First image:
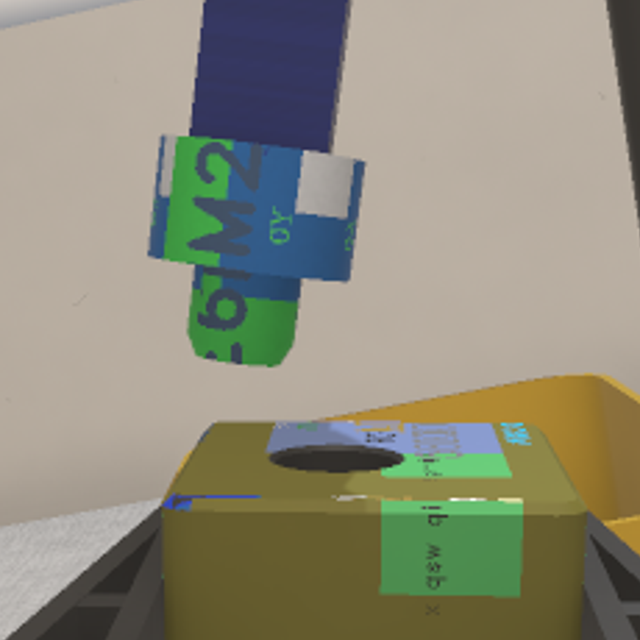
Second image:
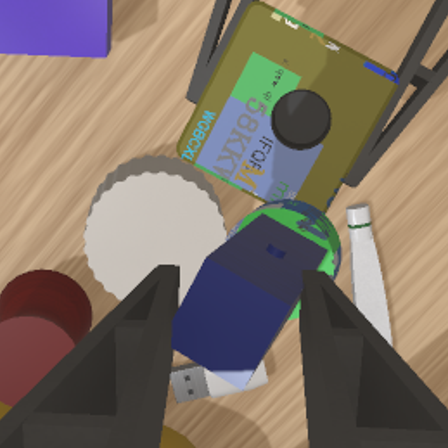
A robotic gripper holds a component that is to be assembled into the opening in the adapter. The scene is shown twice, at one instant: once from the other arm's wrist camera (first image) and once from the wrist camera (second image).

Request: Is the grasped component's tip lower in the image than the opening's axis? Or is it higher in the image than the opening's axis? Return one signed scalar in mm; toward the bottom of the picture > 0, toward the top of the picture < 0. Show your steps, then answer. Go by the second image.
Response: Tip at (295, 243), opening at (300, 119)
Gap along the axis ≈ 5.9 mm
Pushed straight in, it lands at (295, 238)
Its miss has a component of 118.7 px toward the bottom of the picture
Scale that way ≈ 4.63 px/mm
Offset = 118.7 / 4.63 = 25.6 mm
Answer: 25.6

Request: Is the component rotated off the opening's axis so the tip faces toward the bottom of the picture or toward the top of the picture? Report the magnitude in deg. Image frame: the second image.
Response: 0°

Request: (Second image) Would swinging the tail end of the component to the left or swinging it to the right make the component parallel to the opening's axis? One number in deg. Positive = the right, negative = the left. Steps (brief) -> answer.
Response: Tip at (295, 243)
50 mm back along its center line: (245, 299)
If it were straight, that would be at (288, 304)
The difference has a component of 43.2 px to the left
At about 6.28 px/mm, that's 43.2 / 6.28 = 6.9 mm
Its tail end leans asin(6.9 / 50) = 8° that way, so its tip points to the right
Answer: 8

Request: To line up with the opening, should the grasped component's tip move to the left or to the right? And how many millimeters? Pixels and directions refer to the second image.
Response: Right, 0.5 mm
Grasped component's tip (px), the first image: (237, 359)
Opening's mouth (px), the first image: (336, 457)
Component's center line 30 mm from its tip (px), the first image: (272, 74)
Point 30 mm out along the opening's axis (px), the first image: (338, 127)
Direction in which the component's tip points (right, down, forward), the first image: [-0.12, 0.97, 0.20]
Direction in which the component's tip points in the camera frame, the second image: [0.27, -0.19, 0.94]
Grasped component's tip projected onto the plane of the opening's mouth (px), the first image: (238, 413)

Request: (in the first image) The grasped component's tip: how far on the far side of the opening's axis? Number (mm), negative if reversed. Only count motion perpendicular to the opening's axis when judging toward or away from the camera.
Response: 23.6

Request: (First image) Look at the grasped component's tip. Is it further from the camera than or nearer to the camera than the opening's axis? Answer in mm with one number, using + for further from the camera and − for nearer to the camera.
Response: 23.6
